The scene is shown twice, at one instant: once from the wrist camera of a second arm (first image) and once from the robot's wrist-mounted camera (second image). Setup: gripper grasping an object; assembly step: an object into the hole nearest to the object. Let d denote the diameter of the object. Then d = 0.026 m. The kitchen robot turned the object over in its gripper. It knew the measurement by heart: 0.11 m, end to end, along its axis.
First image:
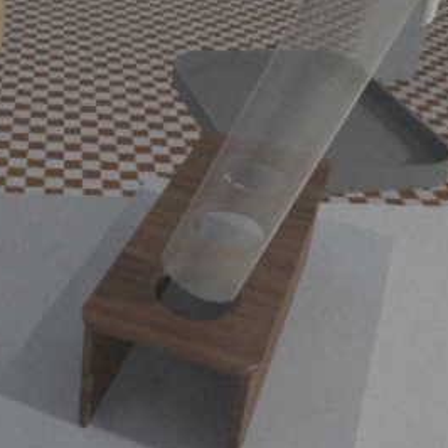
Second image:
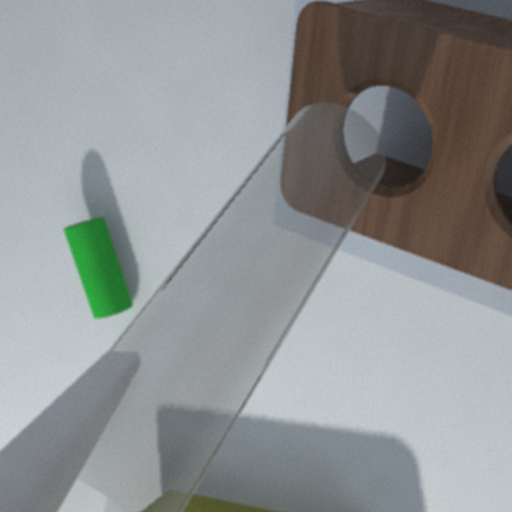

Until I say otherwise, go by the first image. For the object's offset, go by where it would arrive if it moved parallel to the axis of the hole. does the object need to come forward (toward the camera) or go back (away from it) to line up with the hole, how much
back, 7.0 mm

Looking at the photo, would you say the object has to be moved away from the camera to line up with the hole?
Yes

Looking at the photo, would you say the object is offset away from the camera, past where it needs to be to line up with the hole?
No

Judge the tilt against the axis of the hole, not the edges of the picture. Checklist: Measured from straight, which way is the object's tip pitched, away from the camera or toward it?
The tip is pitched 8° toward the camera.

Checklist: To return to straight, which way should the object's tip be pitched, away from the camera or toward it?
The tip should be pitched 8° away from the camera.

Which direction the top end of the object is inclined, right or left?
It is inclined to the right.

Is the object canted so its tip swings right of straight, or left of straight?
Left
